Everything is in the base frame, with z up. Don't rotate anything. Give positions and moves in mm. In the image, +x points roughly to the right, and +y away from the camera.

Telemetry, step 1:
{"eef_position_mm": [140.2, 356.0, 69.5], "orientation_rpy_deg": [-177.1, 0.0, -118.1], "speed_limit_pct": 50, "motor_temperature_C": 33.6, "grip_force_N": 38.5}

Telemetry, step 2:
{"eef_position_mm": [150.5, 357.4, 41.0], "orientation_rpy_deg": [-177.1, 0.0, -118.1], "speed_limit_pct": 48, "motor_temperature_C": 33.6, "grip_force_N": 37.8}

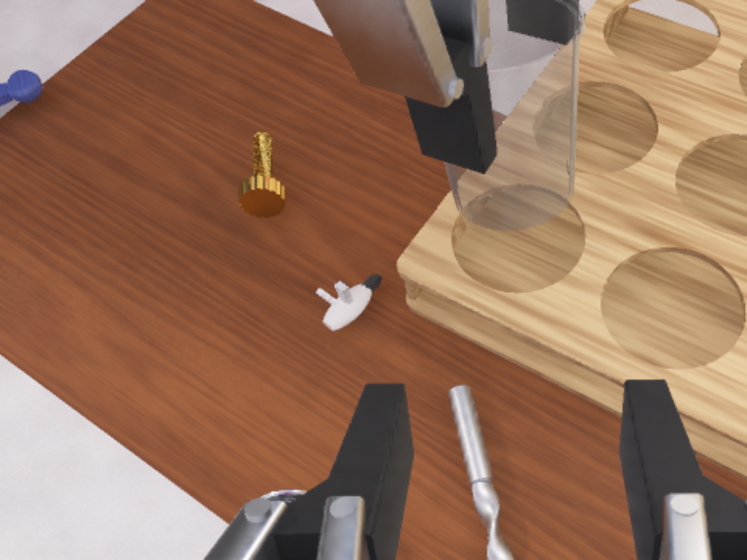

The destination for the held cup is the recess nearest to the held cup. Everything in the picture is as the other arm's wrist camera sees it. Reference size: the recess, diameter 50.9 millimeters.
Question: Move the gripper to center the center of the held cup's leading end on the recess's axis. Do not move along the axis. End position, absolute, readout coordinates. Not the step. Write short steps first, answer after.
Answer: Now at [150.5, 357.4, 41.0]
Move by [1.1, -0.4, 0.0]
x: 150.5 + 1.1 = 151.6
y: 357.4 - 0.4 = 357.0
z: 41.0 + 0.0 = 41.0
Answer: [151.6, 357.0, 41.0]
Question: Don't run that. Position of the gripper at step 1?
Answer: [140.2, 356.0, 69.5]
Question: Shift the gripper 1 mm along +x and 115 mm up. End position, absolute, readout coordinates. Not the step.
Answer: [151.5, 357.4, 156.0]
